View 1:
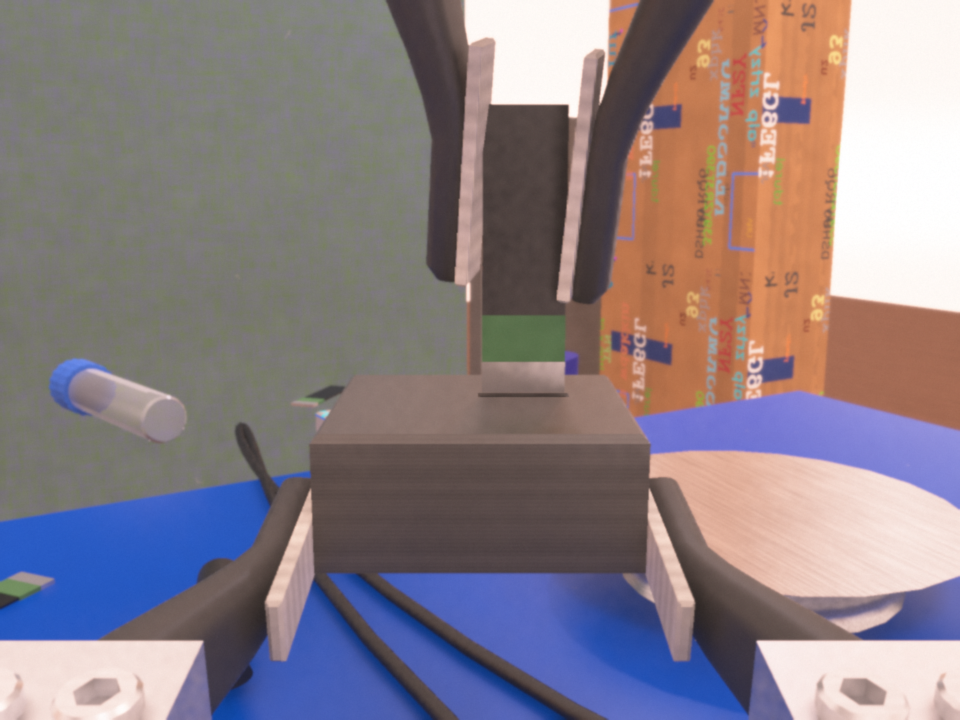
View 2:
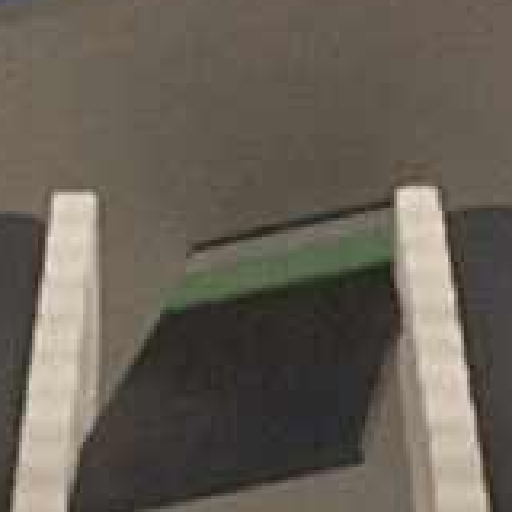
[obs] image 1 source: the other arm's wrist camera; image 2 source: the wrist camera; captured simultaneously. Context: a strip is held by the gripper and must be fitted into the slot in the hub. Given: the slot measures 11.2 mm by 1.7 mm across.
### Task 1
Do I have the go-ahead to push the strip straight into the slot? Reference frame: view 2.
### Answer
Yes. It's lined up and straight, so guide it straight in.
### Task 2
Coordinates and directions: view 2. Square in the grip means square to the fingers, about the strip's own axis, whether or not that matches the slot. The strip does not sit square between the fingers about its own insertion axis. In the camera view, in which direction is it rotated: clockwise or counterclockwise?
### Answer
Counterclockwise
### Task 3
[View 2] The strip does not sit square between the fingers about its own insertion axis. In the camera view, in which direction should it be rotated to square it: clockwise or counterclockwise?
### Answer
Clockwise
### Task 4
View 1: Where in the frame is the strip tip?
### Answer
(523, 391)
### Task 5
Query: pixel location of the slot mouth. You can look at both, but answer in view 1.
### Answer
(523, 395)
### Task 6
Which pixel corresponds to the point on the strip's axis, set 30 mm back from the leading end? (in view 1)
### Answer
(525, 154)
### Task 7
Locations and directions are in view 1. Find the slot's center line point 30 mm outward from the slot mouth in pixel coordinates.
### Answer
(525, 158)
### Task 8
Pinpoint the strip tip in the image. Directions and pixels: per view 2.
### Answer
(315, 237)
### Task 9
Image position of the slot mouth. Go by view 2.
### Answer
(317, 240)
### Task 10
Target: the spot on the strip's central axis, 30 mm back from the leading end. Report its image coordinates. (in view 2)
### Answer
(225, 434)
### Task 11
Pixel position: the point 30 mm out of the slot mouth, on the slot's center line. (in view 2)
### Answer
(228, 437)
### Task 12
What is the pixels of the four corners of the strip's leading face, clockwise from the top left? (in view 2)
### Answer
(195, 252), (429, 198), (435, 223), (202, 276)
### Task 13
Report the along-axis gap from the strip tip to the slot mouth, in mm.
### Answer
0.5 mm
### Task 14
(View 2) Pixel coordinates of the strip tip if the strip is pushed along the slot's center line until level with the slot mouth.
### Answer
(316, 235)
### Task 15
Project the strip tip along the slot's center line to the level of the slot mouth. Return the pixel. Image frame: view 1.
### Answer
(523, 394)
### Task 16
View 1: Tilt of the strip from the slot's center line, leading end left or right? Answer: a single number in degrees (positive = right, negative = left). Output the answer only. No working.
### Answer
0
